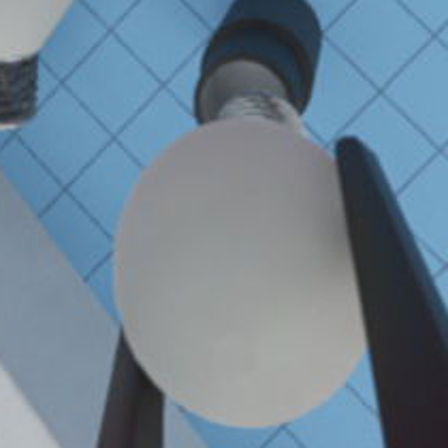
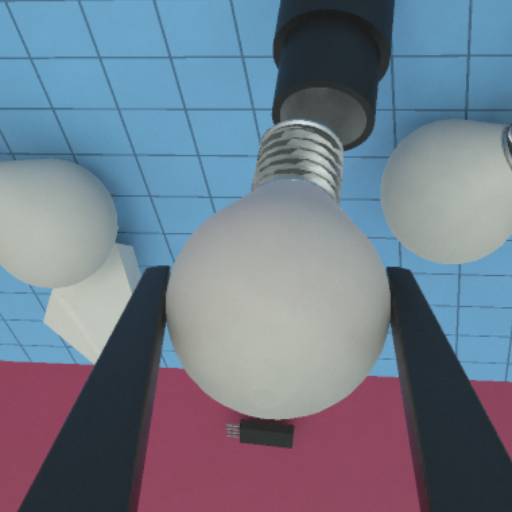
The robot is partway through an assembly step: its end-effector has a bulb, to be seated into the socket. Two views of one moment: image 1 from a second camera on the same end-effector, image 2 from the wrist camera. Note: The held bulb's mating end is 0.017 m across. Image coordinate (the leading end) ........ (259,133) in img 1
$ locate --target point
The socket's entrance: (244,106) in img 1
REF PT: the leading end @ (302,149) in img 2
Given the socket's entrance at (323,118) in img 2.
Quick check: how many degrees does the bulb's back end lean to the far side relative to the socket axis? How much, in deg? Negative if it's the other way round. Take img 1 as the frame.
3
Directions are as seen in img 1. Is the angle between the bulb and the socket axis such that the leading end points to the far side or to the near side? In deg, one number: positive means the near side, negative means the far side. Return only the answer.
3
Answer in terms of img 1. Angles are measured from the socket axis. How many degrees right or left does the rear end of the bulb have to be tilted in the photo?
5° left.
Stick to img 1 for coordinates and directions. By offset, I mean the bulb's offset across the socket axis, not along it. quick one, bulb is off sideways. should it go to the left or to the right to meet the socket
to the left
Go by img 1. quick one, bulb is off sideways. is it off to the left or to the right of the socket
to the right
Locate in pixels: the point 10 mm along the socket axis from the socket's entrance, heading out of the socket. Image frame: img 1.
(237,125)
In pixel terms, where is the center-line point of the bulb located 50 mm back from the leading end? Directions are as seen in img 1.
(240,312)
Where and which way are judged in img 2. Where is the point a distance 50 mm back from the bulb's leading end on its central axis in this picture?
(270,358)
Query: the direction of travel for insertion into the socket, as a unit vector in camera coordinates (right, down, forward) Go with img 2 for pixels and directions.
[0.10, -0.84, 0.53]
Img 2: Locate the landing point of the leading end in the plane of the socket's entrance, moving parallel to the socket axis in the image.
(308,106)
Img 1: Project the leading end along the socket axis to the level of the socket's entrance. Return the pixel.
(266,110)
